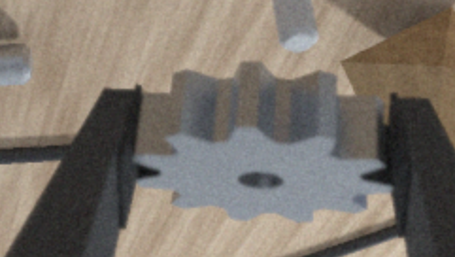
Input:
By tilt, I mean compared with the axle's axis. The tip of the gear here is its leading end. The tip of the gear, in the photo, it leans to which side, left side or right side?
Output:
right
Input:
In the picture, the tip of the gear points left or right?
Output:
right
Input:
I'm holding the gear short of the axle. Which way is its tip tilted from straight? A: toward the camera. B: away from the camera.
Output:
A
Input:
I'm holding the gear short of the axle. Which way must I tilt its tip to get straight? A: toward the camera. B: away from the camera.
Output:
B
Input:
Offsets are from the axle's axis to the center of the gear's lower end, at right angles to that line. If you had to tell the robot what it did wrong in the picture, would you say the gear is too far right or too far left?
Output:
I'd say it's too far left.
